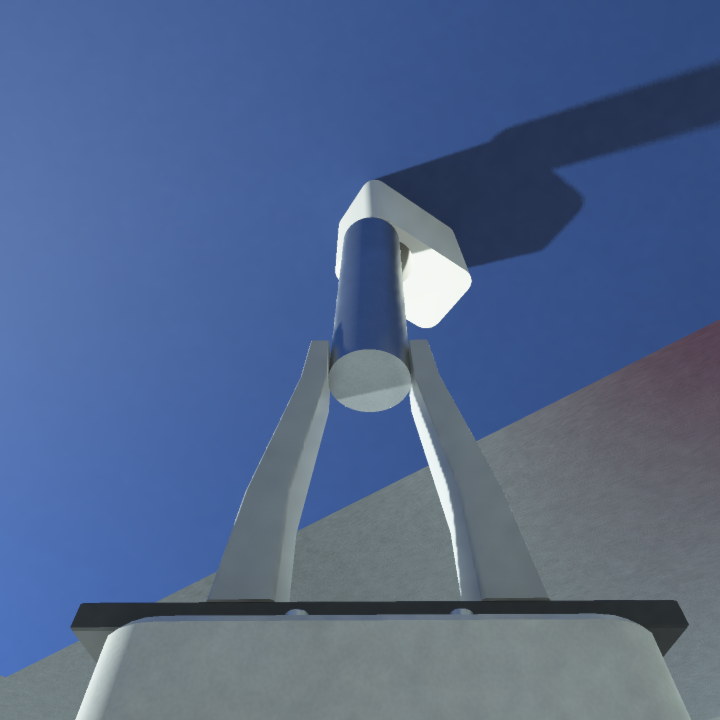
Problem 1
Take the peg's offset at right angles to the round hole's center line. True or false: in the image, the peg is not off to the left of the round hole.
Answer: False
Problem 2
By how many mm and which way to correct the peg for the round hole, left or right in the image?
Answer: 7.6 mm right
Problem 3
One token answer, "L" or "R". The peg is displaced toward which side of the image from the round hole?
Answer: L
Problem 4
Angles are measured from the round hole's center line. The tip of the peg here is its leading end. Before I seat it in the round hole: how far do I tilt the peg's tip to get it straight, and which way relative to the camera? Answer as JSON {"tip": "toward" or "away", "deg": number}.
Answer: {"tip": "away", "deg": 2}
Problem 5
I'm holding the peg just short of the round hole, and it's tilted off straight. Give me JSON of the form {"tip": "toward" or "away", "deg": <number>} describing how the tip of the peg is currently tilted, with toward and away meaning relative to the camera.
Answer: {"tip": "toward", "deg": 2}
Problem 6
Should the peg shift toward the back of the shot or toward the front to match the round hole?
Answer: Toward the back
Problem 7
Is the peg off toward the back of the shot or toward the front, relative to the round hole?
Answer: Toward the front
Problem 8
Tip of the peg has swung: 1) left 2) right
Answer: 2
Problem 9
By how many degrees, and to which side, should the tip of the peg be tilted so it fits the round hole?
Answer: 2° to the left
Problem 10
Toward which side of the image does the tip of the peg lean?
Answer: Right
